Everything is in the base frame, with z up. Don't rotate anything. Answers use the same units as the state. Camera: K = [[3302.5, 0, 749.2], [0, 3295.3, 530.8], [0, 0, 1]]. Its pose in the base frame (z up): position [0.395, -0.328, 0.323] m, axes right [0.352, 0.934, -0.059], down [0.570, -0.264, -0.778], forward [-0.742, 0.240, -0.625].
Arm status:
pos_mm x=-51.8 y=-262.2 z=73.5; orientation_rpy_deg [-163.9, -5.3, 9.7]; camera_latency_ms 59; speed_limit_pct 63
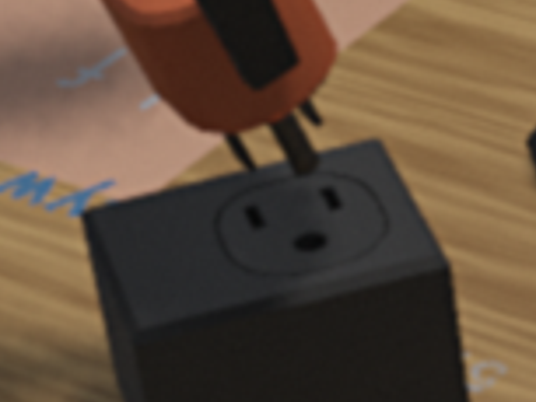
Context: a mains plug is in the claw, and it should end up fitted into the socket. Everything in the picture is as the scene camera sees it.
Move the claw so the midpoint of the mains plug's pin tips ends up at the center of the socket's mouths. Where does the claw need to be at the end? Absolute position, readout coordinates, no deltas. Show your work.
Now at x=-51.8 y=-262.2 z=73.5
Move by x=1.0 y=-0.8 z=-12.3
x: -51.8 + 1.0 = -50.8
y: -262.2 - 0.8 = -263.0
z: 73.5 - 12.3 = 61.2
=> x=-50.8 y=-263.0 z=61.2
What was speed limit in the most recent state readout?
63%
